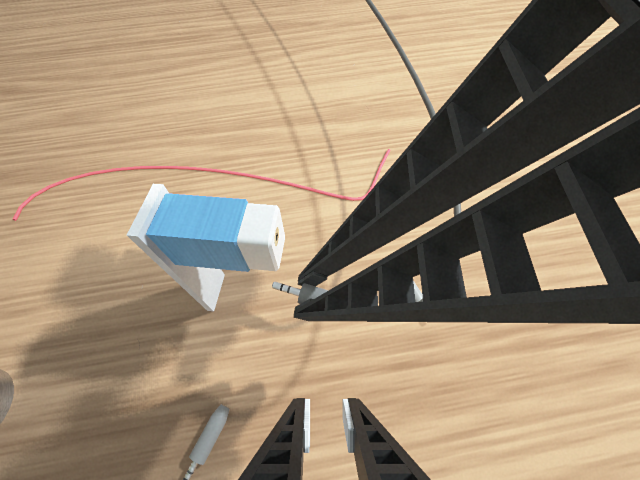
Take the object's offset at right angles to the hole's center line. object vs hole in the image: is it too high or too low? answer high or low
low

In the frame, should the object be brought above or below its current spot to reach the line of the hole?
Above

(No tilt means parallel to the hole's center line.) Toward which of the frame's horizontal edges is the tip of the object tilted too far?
Toward the top edge
